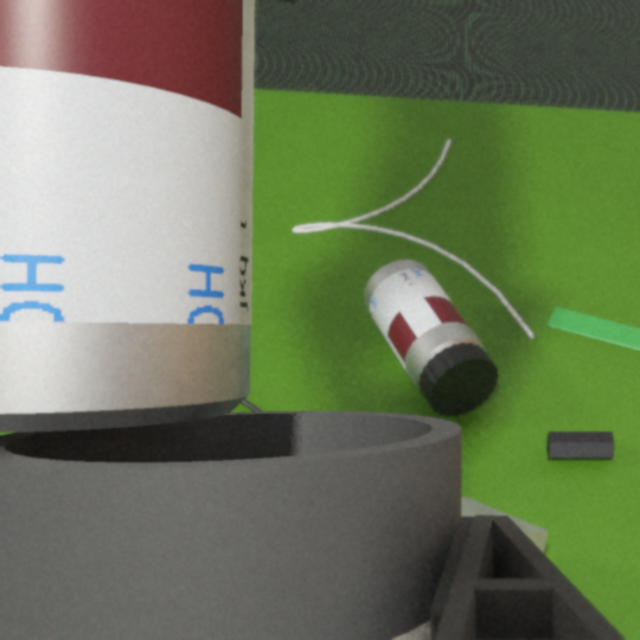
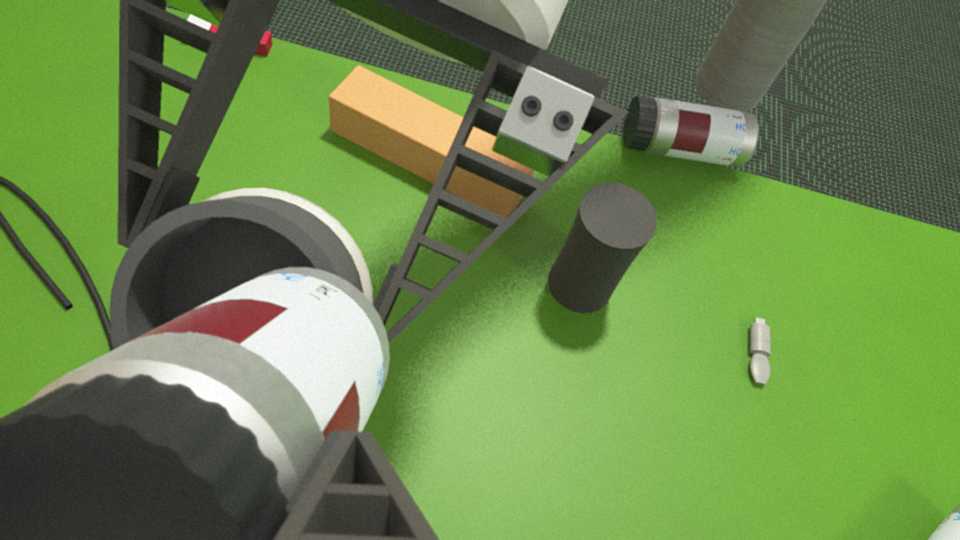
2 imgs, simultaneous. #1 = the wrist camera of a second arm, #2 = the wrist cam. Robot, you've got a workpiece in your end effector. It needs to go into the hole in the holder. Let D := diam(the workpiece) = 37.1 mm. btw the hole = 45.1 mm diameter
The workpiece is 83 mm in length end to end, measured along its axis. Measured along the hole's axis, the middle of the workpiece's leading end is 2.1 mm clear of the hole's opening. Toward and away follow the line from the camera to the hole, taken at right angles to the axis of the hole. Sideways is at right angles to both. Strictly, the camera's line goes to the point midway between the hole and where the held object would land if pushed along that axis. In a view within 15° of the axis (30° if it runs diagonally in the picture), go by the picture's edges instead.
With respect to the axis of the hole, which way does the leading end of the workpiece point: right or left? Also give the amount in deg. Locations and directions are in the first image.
left, 0.2 degrees

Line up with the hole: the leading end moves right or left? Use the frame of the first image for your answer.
right

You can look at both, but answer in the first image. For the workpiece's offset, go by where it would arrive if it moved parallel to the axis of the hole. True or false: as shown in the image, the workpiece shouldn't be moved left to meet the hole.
True
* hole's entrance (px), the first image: [237, 432]
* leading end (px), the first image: [77, 415]
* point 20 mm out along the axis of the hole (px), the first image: [238, 261]
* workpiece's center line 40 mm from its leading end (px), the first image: [82, 70]
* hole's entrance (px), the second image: [228, 320]
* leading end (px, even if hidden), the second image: [305, 350]
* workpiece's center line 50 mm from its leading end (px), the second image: [210, 446]
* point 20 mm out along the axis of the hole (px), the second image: [189, 345]
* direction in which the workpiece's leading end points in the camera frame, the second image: [0.02, -0.16, 0.99]
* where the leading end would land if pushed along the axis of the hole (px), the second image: [307, 348]
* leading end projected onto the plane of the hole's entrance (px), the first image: [77, 433]

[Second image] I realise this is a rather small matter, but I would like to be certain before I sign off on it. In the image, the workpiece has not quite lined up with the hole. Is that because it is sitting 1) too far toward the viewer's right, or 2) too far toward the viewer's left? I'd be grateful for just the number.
1

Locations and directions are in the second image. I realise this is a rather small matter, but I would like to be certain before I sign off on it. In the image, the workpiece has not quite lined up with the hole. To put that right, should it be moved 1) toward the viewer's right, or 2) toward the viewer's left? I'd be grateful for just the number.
2

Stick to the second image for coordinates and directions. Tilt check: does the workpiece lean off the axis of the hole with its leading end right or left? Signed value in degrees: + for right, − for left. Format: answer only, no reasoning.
0.2

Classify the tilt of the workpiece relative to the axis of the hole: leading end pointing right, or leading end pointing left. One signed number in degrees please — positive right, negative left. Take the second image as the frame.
0.2
